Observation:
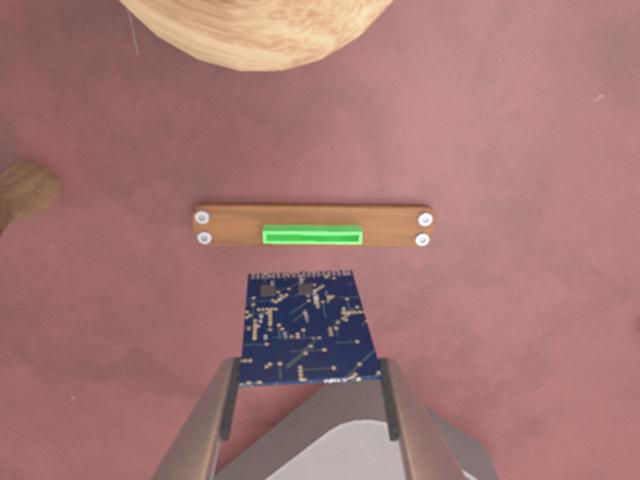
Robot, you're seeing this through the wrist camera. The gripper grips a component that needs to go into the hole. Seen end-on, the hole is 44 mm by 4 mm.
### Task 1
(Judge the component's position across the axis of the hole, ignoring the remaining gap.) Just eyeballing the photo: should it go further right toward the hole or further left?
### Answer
It should go further right.

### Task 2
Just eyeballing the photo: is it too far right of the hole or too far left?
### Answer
It's too far left.

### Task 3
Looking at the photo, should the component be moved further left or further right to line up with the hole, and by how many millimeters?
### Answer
Further right, 4.8 mm

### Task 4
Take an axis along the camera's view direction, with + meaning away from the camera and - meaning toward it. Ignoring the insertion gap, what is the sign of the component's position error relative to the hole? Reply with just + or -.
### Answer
-

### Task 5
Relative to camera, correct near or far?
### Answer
Far

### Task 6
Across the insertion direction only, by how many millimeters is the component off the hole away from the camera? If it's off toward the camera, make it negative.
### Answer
-2.5 mm

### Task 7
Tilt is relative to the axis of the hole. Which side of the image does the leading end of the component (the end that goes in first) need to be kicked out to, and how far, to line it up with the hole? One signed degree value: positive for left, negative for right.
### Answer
-5°

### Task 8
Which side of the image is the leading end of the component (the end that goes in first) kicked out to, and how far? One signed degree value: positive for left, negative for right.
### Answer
5°

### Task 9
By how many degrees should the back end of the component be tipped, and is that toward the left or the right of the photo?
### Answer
5°, toward the left.
